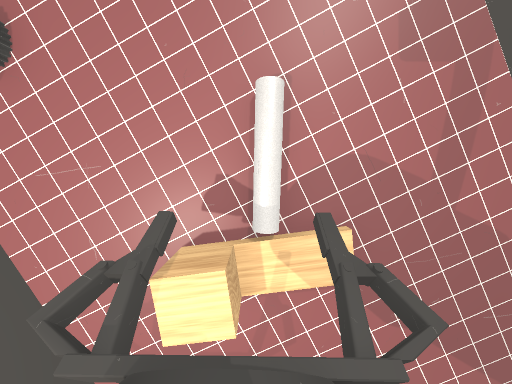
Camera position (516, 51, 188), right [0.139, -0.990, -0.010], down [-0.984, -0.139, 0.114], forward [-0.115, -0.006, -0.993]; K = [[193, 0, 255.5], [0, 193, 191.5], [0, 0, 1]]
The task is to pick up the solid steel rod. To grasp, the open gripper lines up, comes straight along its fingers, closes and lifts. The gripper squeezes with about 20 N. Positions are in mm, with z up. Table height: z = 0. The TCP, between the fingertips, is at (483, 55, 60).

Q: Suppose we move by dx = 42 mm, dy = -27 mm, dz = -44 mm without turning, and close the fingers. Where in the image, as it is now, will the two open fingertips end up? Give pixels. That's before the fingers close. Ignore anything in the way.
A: (231, 162) and (338, 163)

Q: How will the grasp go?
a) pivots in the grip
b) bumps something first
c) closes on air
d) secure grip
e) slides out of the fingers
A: d
